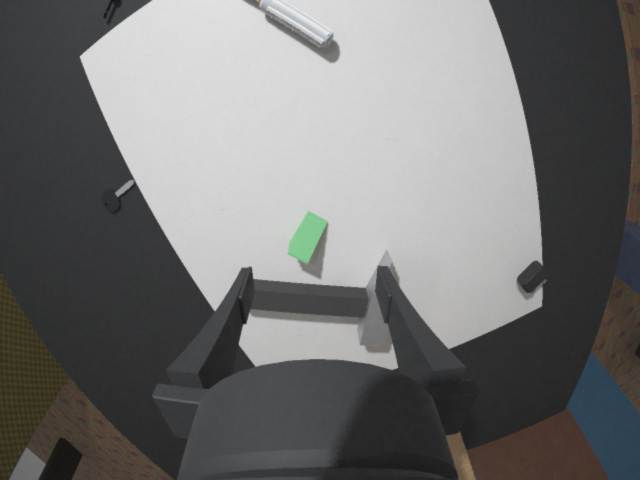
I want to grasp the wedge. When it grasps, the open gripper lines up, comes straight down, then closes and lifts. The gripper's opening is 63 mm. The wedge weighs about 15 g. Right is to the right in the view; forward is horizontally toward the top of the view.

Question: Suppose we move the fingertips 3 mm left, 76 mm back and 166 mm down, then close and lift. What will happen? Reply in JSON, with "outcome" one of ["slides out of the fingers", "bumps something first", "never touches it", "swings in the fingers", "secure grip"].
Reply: {"outcome": "slides out of the fingers"}

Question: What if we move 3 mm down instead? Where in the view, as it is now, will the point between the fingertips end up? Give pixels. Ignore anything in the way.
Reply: [314, 276]

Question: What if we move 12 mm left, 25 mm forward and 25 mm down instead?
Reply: [293, 216]
